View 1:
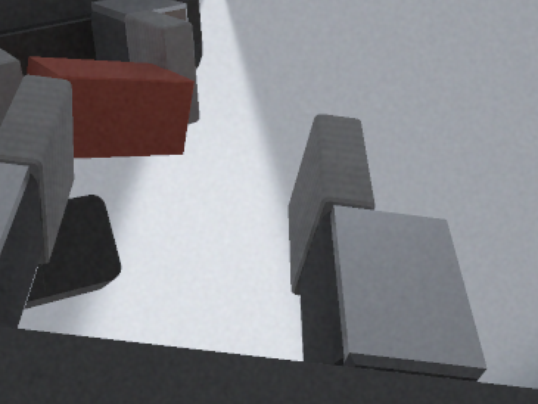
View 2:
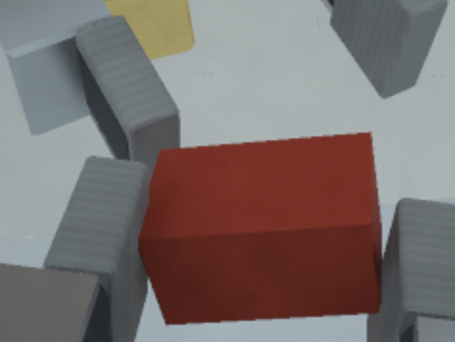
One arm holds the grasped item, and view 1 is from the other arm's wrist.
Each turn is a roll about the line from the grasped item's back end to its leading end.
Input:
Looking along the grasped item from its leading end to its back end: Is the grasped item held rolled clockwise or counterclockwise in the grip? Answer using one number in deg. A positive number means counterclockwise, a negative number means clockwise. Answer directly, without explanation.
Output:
-15
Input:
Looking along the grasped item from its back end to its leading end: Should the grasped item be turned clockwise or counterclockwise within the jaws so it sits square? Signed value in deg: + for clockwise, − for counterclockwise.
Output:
15
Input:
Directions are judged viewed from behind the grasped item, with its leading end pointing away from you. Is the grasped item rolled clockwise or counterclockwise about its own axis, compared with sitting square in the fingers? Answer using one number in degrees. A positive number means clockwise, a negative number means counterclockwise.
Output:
-15
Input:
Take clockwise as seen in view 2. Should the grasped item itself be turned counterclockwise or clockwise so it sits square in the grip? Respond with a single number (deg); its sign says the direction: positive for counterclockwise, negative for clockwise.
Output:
-15
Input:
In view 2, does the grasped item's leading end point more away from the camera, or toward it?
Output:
Away
